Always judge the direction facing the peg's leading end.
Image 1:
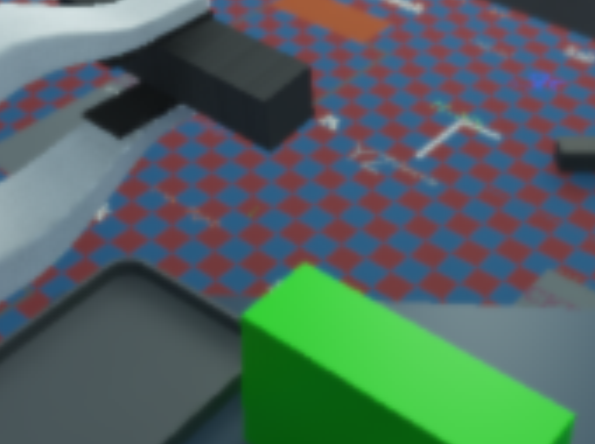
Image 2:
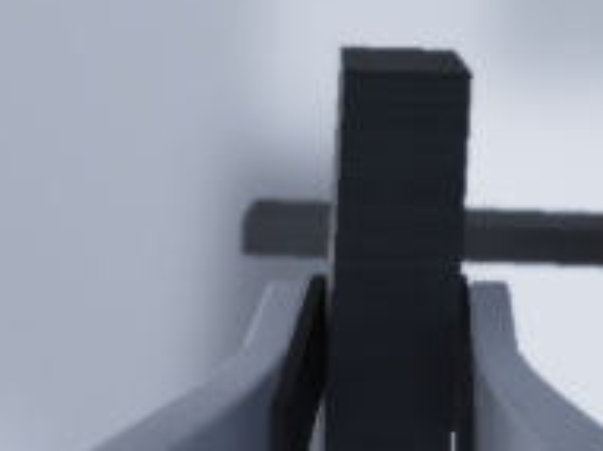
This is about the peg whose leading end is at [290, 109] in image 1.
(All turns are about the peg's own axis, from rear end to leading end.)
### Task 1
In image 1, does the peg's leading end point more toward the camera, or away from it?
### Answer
Toward

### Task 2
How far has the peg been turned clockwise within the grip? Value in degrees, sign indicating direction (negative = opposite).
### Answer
-8

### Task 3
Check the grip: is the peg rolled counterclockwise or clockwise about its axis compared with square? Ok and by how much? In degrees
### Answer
8° counterclockwise
